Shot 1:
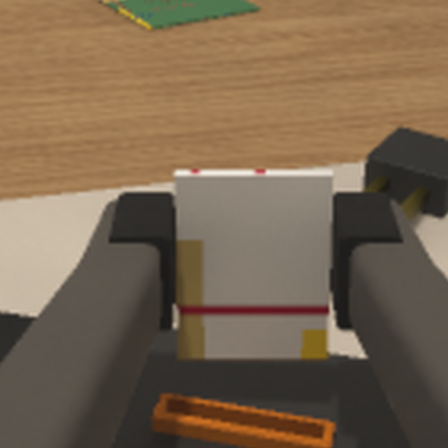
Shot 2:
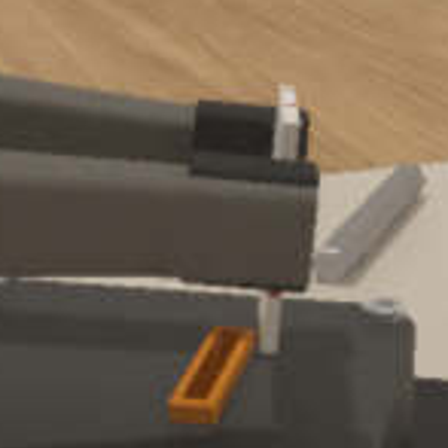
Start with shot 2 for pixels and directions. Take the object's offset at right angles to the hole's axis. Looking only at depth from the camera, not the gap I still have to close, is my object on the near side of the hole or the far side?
It's on the near side.
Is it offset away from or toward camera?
Toward
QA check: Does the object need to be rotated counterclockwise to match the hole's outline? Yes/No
No
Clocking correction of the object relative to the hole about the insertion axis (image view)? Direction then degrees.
CW 12 deg
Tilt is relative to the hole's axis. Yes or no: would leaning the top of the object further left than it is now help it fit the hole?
yes
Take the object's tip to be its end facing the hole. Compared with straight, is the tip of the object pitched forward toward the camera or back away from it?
The tip is pitched forward toward the camera.
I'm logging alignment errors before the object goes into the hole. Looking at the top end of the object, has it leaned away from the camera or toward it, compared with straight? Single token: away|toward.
away
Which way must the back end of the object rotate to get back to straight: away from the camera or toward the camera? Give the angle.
Toward the camera, 3°
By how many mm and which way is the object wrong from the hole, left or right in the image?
7.6 mm right
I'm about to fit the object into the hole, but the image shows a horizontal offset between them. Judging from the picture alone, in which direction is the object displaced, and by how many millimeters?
Right, 7.6 mm.
